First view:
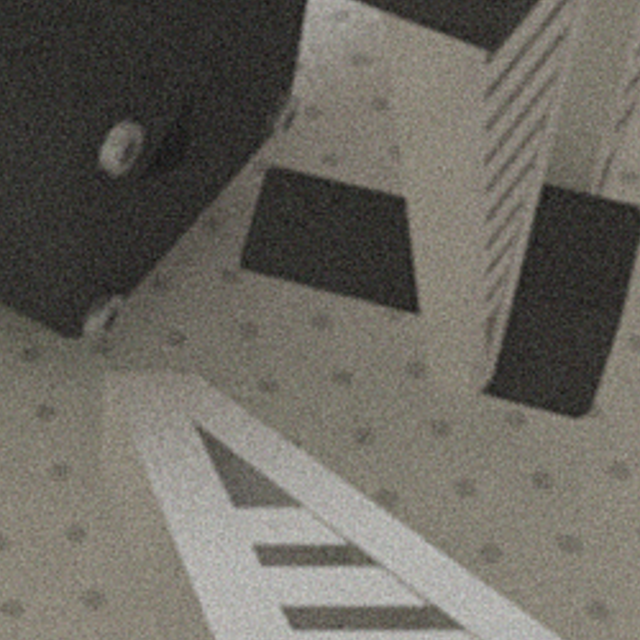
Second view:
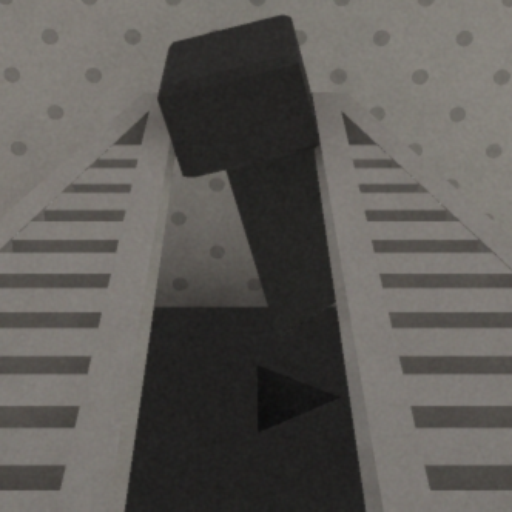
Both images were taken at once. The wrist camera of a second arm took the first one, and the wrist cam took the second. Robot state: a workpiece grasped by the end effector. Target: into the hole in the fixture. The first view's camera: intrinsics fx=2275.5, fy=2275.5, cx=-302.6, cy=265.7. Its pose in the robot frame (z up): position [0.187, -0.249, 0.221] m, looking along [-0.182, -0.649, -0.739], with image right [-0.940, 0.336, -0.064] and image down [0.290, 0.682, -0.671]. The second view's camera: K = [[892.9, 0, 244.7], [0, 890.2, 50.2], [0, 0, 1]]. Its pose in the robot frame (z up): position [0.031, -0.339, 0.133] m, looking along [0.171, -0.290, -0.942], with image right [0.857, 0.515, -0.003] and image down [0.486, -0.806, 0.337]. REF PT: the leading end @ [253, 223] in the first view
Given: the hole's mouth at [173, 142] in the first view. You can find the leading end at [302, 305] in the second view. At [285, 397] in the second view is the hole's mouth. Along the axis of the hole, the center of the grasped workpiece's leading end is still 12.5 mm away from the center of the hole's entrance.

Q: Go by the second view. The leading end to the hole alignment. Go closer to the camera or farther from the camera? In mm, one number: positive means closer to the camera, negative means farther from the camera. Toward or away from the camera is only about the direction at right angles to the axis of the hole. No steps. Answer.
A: 4
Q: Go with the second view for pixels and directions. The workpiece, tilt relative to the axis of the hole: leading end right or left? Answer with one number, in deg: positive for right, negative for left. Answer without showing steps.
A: 15
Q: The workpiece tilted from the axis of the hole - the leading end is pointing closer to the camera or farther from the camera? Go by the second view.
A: Farther
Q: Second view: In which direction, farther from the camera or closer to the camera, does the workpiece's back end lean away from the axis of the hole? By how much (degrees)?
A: 2° closer
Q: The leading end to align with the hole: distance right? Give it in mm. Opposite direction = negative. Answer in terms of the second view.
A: -2
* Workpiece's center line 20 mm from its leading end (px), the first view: [428, 268]
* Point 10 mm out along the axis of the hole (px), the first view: [248, 177]
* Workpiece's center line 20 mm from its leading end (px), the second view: [267, 186]
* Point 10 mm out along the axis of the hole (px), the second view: [286, 338]
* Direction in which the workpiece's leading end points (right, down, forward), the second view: [0.26, 0.90, 0.34]
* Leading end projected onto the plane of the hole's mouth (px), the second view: [300, 377]
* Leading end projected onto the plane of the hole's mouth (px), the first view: [159, 178]
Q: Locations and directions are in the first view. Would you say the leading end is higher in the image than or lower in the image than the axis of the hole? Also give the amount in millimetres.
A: 5 mm lower
